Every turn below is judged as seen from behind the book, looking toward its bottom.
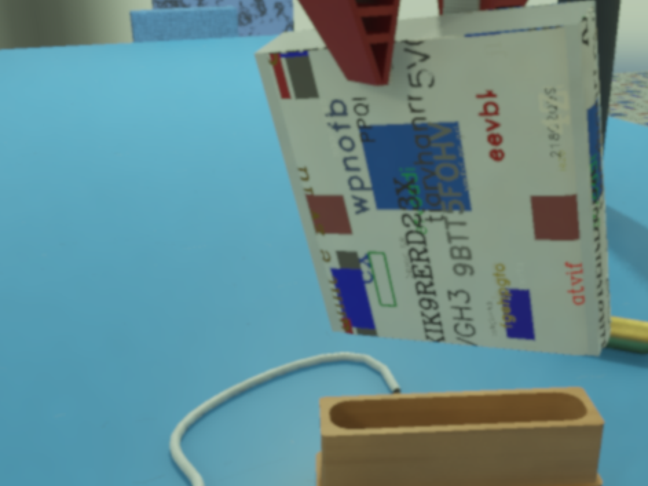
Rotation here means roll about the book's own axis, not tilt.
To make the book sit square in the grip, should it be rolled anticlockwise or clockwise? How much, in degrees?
Clockwise, 27.1°
